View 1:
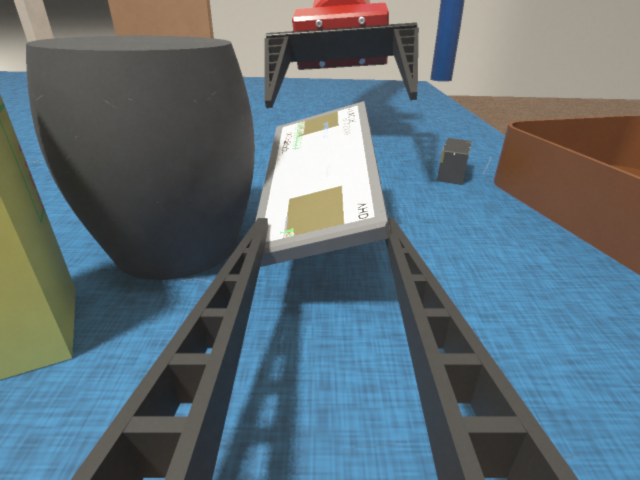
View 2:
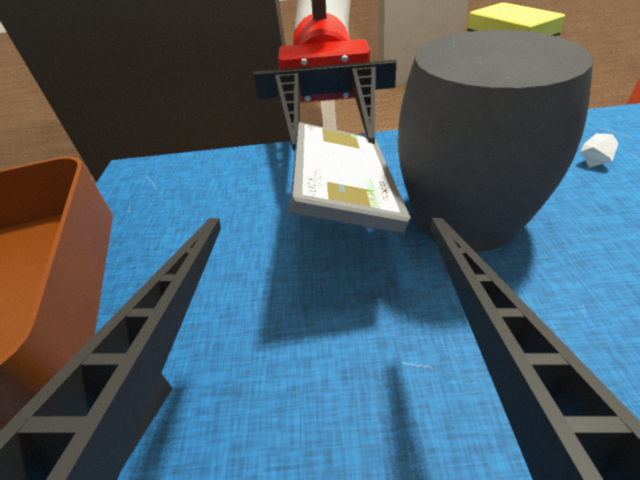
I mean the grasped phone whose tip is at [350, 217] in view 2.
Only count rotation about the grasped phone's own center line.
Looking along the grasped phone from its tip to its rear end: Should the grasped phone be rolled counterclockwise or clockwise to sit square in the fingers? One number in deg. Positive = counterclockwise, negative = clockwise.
17

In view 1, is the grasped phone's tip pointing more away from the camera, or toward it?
away

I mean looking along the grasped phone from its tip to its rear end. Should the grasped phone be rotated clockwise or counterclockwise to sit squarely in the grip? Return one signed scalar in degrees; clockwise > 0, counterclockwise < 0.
-17
